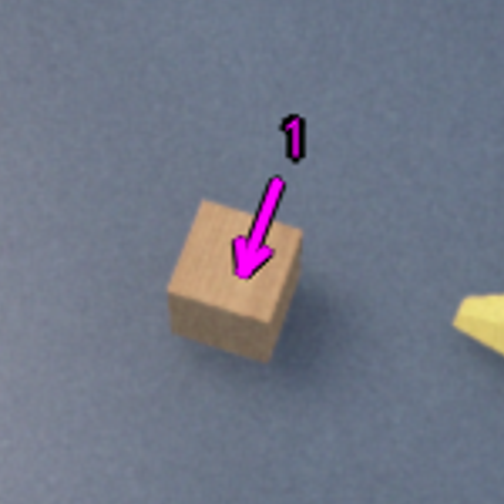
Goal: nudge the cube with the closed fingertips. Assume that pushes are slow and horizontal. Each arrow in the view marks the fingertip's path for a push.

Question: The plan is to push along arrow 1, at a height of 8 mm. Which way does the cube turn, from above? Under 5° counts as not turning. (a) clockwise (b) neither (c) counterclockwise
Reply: b

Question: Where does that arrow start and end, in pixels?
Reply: From (277, 182) to (243, 271)
